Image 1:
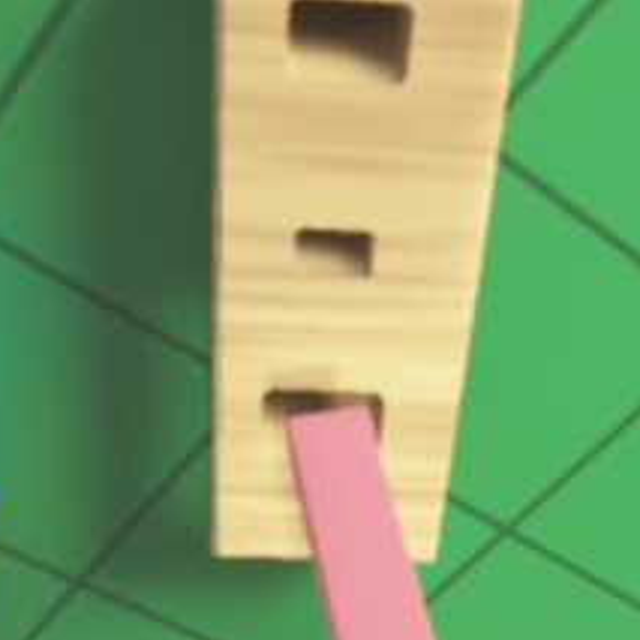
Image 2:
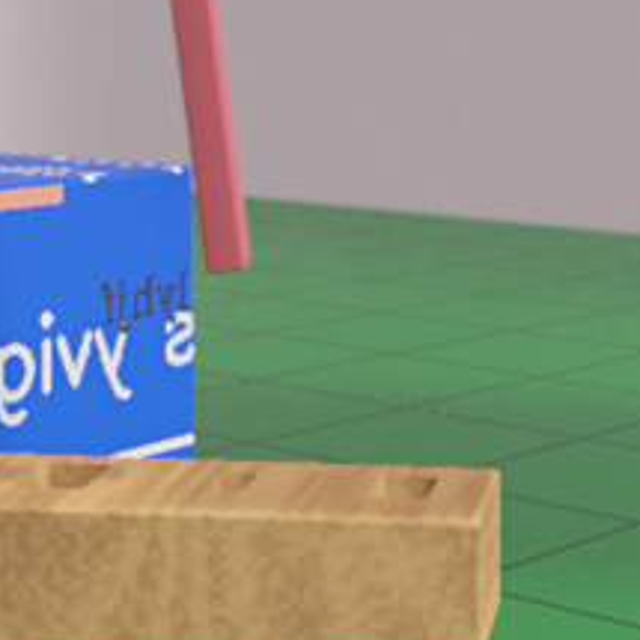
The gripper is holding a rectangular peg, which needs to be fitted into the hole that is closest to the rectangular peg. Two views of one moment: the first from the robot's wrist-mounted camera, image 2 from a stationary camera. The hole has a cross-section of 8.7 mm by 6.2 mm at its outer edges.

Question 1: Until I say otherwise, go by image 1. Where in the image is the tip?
(326, 429)
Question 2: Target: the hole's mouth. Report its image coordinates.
(334, 253)
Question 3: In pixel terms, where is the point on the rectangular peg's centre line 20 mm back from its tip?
(368, 592)
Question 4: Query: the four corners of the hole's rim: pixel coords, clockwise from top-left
(295, 226), (376, 231), (371, 279), (293, 275)
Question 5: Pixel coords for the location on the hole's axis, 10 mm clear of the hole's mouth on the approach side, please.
(336, 305)
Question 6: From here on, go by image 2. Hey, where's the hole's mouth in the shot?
(229, 481)
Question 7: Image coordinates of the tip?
(228, 265)
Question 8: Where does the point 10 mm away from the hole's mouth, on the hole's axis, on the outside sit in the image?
(229, 409)
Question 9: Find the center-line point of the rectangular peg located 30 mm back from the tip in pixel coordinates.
(201, 53)
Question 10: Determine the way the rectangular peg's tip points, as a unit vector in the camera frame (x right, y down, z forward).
[0.10, 0.97, 0.20]
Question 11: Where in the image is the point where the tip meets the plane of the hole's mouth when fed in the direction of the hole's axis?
(229, 478)
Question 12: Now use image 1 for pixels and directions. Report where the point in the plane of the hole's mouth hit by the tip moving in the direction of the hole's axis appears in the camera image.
(319, 256)
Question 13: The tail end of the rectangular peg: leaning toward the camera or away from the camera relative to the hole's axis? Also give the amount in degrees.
away, 6°
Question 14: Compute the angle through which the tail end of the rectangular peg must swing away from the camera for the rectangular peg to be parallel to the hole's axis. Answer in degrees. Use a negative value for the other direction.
-6
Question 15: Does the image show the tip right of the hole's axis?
no
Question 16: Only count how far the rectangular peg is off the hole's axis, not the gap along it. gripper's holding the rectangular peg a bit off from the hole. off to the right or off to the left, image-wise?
to the left
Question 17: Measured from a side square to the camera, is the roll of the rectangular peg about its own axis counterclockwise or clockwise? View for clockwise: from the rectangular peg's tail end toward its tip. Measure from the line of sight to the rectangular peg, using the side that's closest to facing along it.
clockwise
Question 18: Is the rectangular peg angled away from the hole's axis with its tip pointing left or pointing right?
left
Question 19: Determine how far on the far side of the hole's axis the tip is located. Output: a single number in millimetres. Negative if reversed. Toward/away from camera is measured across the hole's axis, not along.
0
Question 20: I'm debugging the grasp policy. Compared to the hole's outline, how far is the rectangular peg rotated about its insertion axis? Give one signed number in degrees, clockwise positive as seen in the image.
-6°
